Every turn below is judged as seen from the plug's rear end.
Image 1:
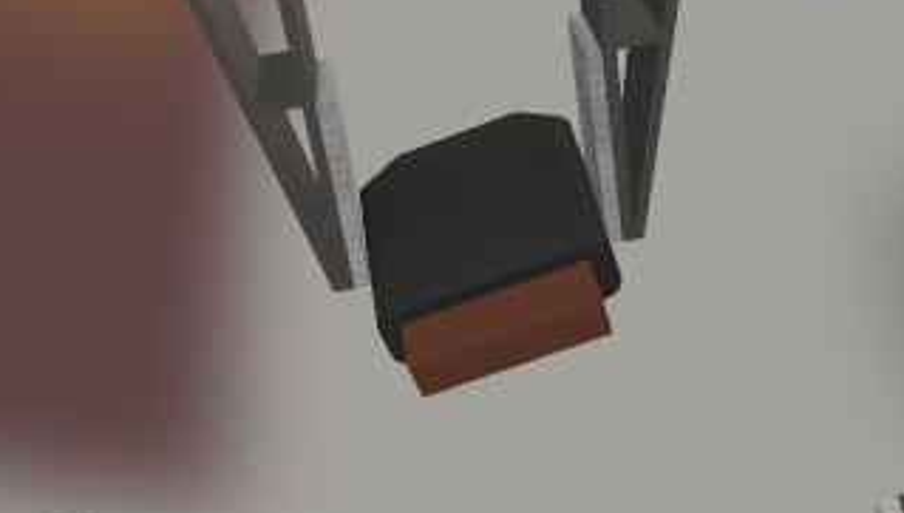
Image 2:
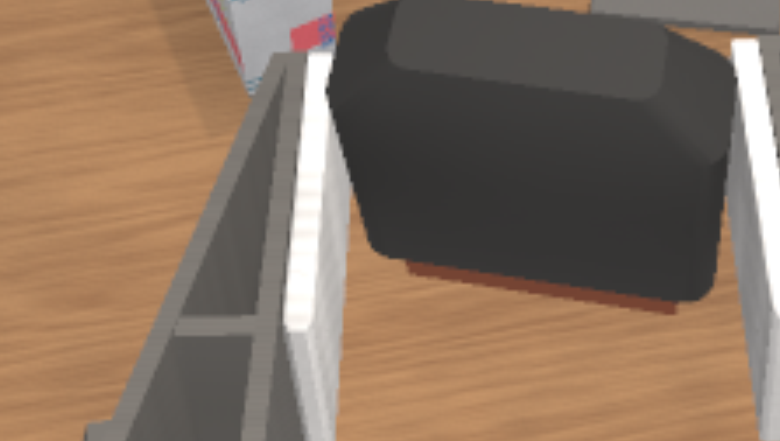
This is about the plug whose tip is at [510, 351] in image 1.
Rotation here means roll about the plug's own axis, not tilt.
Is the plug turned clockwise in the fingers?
yes
